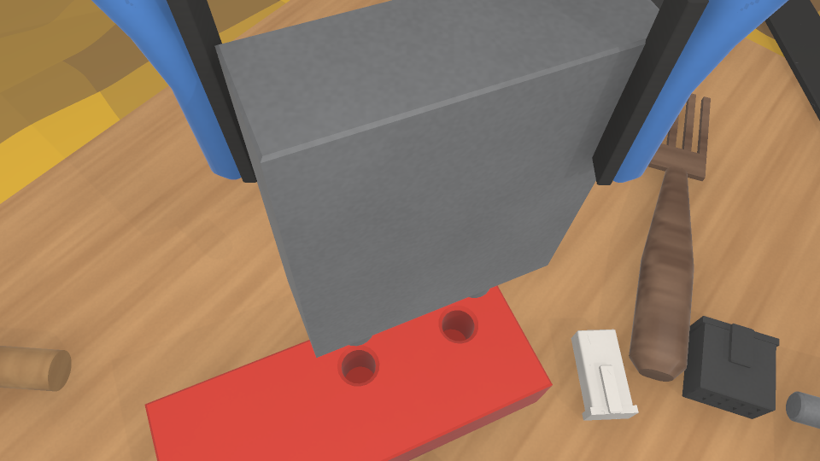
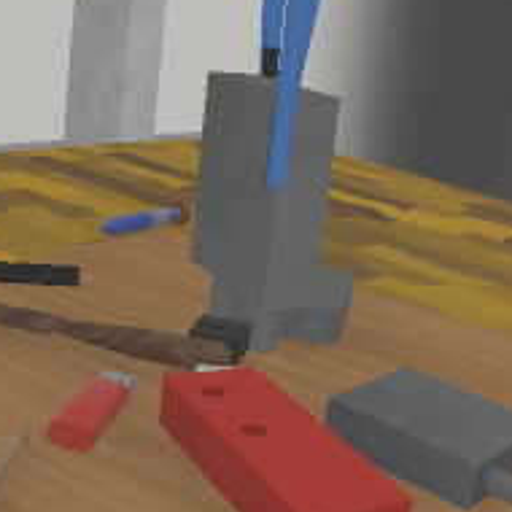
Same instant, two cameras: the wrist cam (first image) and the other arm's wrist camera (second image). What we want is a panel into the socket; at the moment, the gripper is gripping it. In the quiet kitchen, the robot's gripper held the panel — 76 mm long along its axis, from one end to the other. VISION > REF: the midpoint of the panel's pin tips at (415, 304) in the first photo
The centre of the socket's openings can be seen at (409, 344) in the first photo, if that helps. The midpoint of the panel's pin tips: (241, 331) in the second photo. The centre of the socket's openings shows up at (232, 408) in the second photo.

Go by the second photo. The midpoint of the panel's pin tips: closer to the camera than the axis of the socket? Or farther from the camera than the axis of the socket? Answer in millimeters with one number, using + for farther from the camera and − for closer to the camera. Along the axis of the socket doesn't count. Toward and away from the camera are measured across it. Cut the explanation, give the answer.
0
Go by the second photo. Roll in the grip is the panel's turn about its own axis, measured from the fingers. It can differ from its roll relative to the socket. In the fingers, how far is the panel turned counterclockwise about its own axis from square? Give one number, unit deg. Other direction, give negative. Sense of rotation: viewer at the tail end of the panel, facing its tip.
24
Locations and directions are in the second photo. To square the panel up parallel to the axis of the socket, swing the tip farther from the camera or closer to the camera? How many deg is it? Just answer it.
0 degrees
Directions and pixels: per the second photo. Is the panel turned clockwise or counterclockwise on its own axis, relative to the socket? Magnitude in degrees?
0 degrees
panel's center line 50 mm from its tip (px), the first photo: (435, 174)
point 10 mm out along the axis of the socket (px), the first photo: (411, 331)
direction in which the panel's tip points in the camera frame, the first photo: [-0.05, 0.49, 0.87]
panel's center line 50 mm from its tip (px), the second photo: (260, 171)
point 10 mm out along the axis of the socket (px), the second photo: (236, 379)
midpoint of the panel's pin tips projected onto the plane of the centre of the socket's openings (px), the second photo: (232, 408)
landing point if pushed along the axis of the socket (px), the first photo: (410, 343)
